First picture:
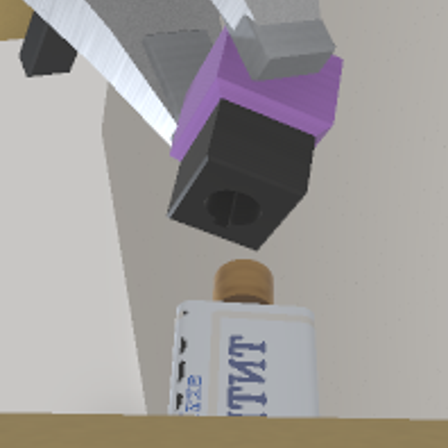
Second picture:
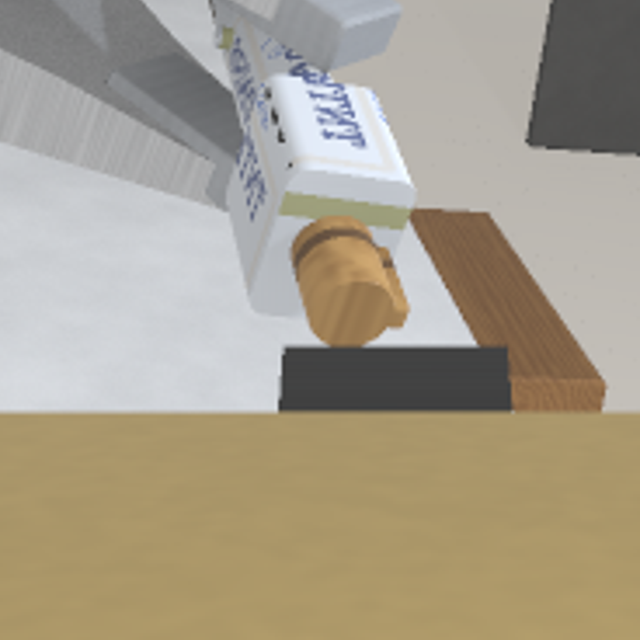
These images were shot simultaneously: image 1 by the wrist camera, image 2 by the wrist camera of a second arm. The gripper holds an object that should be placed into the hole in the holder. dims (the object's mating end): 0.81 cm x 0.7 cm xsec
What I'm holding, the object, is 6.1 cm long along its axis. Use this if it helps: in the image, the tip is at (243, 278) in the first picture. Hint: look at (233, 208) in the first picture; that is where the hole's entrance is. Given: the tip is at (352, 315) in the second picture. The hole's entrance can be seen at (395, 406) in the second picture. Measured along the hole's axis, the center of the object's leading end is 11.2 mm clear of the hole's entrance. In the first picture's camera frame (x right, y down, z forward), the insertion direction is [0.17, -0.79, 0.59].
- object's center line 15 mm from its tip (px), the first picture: (242, 386)
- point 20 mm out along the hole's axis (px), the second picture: (395, 218)
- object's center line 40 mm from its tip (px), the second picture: (270, 56)
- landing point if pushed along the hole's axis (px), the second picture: (349, 426)
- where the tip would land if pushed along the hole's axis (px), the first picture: (259, 201)
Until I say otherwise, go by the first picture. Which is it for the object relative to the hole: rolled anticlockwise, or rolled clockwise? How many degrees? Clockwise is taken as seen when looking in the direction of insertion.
anticlockwise, 18.8°
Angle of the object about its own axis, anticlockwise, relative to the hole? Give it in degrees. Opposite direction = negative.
+18.8
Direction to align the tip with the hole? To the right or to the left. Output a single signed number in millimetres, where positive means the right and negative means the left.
-3.0
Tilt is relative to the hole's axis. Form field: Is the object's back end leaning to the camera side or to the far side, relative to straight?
The back end leans 11.6° to the camera side.
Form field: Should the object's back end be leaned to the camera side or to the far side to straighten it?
The back end should be leaned 11.6° to the far side.
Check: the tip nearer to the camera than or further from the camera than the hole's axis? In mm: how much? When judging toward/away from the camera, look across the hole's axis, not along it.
nearer, 2.6 mm
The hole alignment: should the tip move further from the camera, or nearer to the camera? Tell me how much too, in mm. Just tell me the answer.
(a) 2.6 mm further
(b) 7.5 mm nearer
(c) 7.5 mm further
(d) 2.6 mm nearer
a
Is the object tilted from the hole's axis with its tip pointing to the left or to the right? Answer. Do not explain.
left
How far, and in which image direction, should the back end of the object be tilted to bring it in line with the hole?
7.6° to the left
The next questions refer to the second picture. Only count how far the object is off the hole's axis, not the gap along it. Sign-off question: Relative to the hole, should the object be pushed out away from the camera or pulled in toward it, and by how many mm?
In toward the camera, 2.2 mm
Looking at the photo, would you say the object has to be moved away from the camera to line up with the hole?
No
